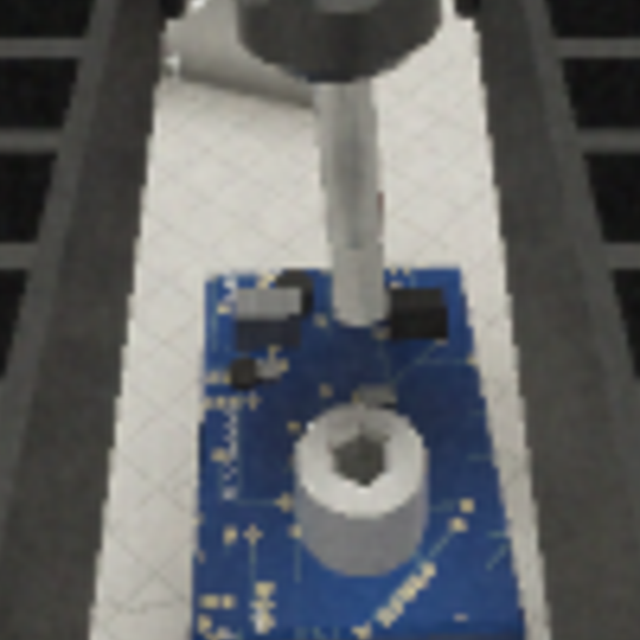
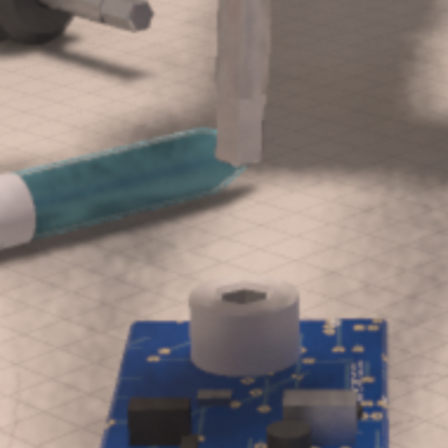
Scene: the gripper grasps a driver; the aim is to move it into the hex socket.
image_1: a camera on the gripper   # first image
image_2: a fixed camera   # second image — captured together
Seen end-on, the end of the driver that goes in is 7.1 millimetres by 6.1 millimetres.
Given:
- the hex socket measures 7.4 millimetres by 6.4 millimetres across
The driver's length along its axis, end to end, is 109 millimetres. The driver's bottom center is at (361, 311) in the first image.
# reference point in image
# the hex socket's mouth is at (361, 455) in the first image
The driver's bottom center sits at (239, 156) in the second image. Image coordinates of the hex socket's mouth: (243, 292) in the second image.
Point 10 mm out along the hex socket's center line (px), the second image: (242, 224)
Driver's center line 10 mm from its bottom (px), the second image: (241, 87)
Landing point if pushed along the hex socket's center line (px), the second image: (243, 295)
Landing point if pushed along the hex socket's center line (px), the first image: (361, 447)
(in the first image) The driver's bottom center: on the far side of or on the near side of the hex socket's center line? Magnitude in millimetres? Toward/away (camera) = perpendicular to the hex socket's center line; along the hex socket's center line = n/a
1.0 mm to the far side
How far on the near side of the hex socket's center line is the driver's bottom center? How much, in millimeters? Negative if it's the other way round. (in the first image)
-1.0
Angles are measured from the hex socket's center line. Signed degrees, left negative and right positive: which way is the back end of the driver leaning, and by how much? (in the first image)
-4°
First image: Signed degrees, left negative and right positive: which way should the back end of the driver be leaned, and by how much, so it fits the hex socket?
+4°
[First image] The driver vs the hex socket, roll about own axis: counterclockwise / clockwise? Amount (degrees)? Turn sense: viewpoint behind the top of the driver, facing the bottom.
Unclear from this view: somewhere between 26° clockwise and 4° counterclockwise. A closer look or another angle would help.
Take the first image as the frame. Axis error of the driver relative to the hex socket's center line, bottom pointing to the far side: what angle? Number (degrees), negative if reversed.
-8
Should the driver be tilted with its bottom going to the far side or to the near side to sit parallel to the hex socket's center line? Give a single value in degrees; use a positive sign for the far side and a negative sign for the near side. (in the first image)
8
